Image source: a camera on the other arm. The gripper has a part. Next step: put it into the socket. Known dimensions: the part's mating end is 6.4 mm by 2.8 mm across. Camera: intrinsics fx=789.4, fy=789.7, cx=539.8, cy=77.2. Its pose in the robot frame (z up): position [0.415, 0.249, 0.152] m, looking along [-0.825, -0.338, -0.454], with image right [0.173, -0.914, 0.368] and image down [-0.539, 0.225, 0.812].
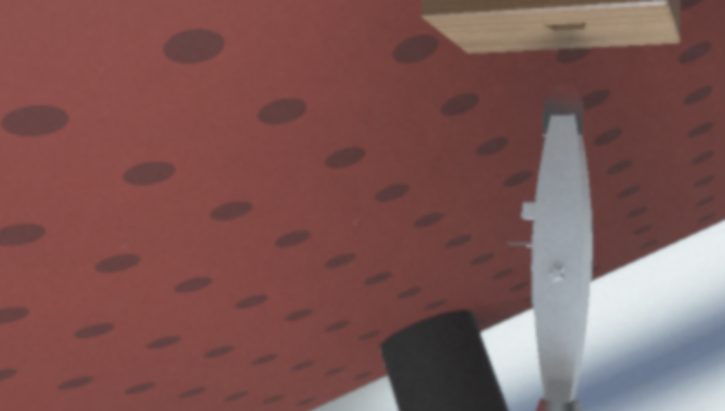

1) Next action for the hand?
It's lined up and straight, so push it straight in.

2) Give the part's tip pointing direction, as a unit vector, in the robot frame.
[0.33, -0.32, -0.89]

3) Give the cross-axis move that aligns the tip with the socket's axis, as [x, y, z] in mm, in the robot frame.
[0.0, 0.0, 0.0]

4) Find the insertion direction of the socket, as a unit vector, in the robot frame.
[0.33, -0.32, -0.89]

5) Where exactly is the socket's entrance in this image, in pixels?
(566, 27)

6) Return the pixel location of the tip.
(565, 85)

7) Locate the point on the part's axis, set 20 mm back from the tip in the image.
(563, 212)

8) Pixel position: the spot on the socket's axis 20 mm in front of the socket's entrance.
(564, 149)

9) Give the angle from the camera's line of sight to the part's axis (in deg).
77

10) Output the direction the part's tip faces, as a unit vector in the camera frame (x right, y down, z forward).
[0.03, -0.97, 0.24]

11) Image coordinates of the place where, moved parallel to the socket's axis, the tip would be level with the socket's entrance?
(566, 27)
